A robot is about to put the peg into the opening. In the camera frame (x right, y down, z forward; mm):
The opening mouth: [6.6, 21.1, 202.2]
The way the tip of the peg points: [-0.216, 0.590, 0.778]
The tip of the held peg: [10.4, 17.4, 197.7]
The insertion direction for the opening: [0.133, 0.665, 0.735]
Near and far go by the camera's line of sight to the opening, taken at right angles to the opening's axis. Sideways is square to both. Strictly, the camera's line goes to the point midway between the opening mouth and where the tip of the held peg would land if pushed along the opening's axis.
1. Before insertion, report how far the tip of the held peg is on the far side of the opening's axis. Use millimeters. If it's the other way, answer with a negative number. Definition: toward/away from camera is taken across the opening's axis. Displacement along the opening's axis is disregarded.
-1

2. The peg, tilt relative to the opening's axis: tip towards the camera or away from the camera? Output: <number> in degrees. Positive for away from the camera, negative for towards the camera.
7

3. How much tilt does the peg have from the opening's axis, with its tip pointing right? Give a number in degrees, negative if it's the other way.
-19

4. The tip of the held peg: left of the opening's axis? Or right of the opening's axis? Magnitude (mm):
4 mm right
